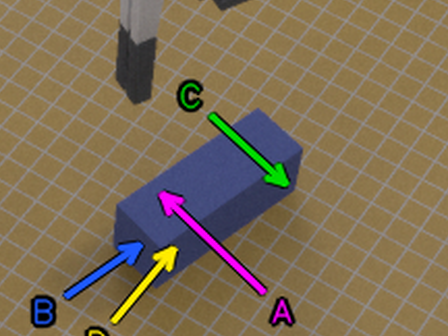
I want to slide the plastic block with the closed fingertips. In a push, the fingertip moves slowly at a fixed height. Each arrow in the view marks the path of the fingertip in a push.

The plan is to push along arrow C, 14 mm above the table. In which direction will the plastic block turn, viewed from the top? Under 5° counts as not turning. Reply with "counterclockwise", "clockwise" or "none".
clockwise
